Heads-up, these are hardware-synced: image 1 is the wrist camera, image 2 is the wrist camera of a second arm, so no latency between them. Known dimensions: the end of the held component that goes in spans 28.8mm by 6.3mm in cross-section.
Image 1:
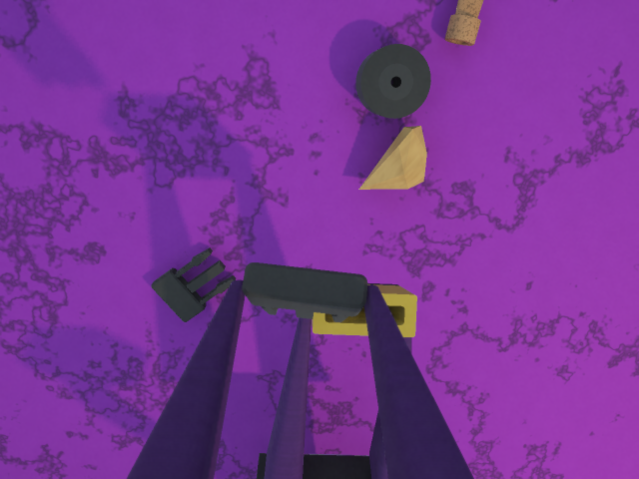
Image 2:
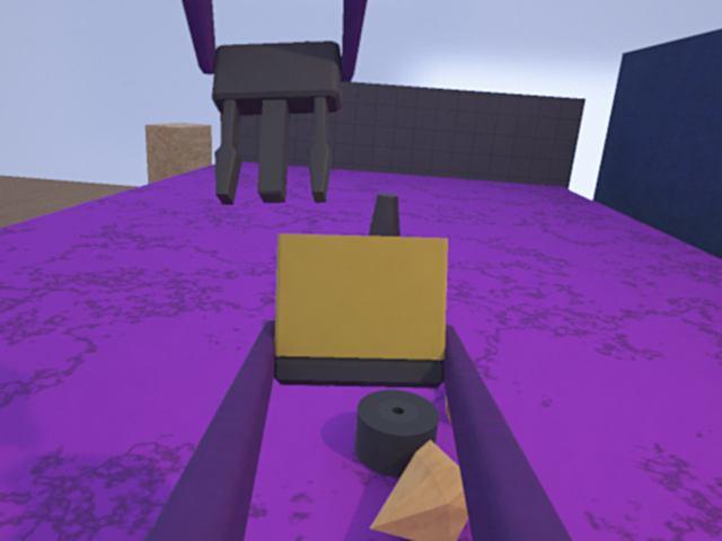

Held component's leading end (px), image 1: [305, 309]
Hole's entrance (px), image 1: [365, 314]
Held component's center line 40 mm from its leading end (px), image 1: [305, 286]
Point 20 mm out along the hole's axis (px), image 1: [372, 325]
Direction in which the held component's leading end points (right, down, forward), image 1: [-0.02, 0.30, 0.95]
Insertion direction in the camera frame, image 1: [-0.03, -0.02, 1.00]
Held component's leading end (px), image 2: [271, 198]
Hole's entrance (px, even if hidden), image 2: [362, 237]
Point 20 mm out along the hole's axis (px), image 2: [364, 153]
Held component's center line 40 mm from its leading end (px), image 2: [279, 62]
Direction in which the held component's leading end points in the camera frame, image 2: [0.00, 0.95, -0.31]
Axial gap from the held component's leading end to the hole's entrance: 9.0 mm
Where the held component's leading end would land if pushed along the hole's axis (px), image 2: [270, 235]
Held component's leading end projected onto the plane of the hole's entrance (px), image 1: [305, 305]
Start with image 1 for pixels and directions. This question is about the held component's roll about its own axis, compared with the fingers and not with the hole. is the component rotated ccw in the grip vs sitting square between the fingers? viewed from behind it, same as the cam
no
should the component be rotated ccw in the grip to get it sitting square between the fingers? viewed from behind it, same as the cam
yes
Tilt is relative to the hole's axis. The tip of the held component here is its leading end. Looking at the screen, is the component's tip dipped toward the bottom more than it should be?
Yes
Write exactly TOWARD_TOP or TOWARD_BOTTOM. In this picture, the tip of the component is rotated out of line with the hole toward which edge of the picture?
TOWARD_BOTTOM
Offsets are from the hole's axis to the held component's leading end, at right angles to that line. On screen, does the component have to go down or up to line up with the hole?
Down
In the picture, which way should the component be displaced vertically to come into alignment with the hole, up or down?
Down
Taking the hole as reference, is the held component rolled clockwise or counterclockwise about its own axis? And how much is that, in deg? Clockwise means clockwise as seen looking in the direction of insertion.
Clockwise, 4°
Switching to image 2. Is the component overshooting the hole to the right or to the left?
left
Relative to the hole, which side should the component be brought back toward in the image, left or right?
Right
